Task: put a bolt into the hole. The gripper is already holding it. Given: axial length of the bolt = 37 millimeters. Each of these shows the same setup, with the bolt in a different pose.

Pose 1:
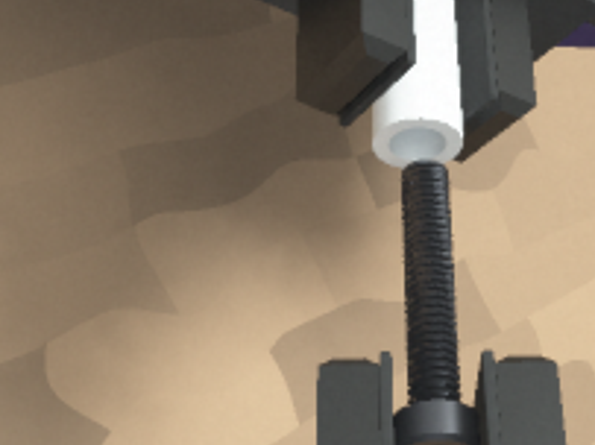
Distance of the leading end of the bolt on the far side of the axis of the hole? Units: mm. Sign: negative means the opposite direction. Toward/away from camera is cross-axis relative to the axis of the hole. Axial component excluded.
3.2
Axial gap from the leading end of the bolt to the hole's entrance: 2.0 mm

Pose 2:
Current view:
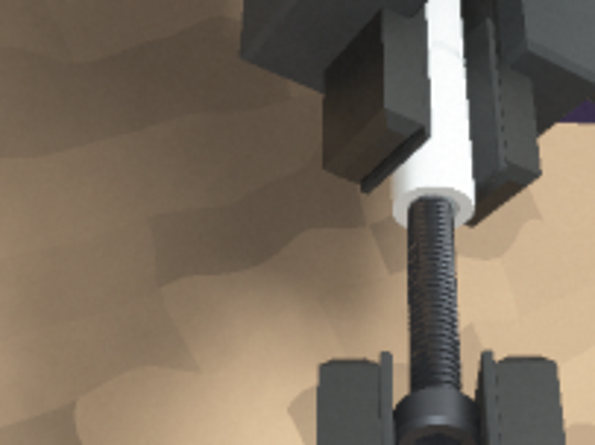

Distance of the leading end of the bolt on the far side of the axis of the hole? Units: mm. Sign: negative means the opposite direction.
-4.4
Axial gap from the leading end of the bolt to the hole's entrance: 3.1 mm
